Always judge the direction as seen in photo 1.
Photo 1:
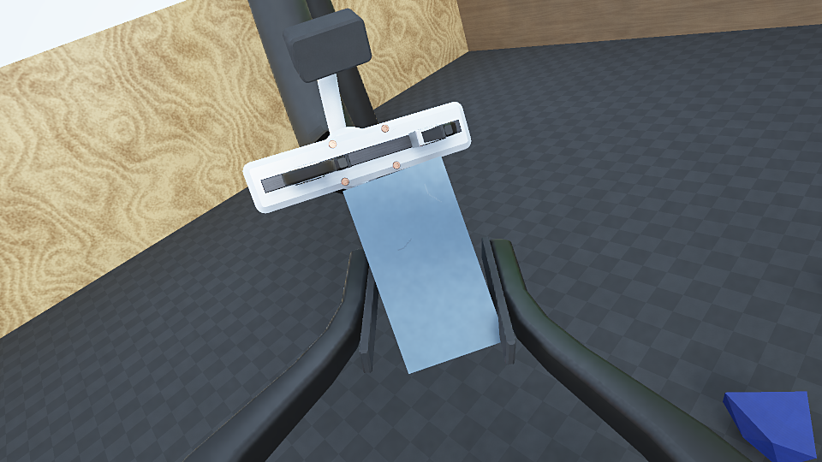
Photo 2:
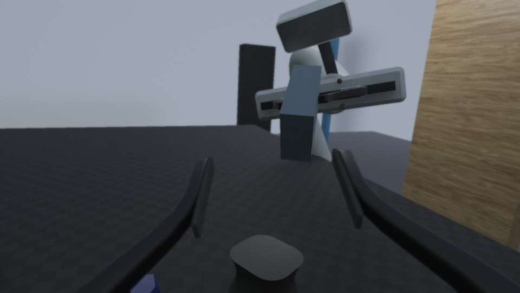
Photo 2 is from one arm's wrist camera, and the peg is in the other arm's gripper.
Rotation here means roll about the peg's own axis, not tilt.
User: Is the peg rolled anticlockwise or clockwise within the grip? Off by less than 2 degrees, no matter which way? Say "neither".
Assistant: anticlockwise
